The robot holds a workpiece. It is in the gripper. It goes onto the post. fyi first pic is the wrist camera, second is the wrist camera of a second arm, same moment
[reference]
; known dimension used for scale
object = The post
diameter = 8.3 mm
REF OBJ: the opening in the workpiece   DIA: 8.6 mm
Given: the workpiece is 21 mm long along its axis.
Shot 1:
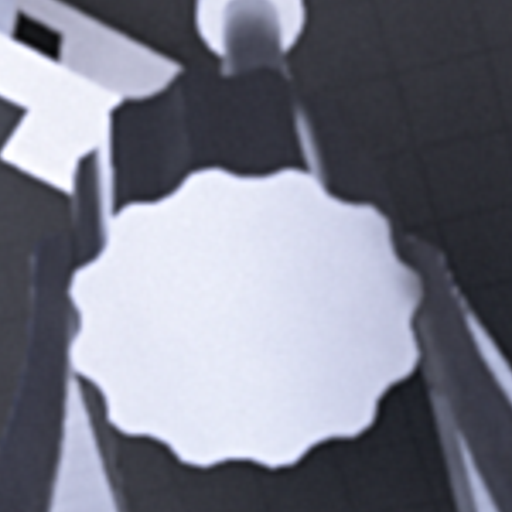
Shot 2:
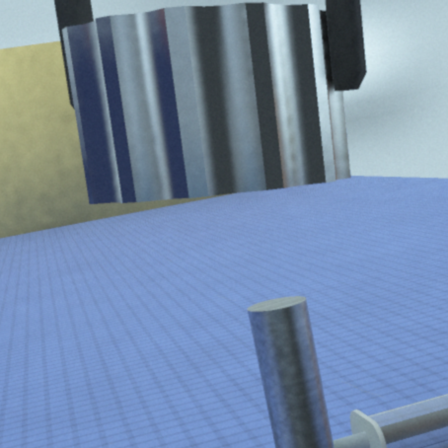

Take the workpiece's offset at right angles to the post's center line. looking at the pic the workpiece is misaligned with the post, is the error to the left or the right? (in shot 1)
to the left
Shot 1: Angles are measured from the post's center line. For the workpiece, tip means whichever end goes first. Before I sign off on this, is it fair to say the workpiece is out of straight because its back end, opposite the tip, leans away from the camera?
No
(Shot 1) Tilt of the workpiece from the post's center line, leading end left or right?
Left
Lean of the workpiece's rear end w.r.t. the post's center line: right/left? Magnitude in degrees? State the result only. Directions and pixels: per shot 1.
Right, 4 deg
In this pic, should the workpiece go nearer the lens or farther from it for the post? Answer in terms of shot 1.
Farther
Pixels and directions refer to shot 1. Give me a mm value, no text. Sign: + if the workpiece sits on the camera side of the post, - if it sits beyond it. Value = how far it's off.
0.8
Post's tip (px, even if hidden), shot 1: (260, 128)
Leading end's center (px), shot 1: (224, 203)
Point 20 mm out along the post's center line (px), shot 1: (269, 227)
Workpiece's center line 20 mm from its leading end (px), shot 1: (243, 315)
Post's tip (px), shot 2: (276, 303)
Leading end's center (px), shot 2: (221, 189)
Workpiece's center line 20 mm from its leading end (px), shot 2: (202, 35)
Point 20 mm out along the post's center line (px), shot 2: (248, 157)
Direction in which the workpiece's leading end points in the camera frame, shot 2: [0.09, 0.97, 0.22]
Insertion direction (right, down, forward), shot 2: [0.16, 0.96, 0.25]
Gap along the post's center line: 16.4 mm
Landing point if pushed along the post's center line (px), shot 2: (245, 306)
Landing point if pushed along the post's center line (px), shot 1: (221, 124)
